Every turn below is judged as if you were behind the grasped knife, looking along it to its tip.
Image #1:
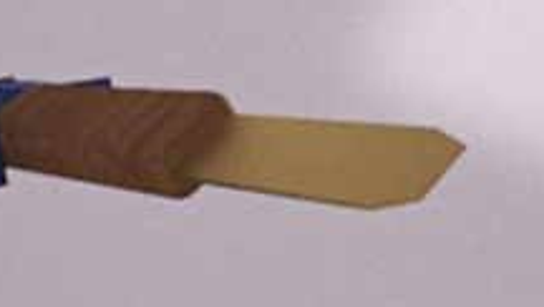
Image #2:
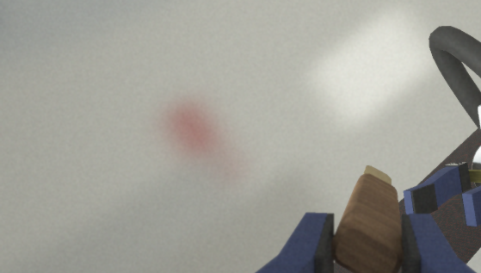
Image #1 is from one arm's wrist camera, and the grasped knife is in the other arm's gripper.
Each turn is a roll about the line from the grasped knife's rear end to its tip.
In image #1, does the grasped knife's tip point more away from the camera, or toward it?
toward
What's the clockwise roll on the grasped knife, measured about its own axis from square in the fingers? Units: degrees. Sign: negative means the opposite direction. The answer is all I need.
27
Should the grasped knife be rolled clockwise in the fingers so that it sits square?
no
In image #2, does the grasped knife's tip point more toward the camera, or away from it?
away
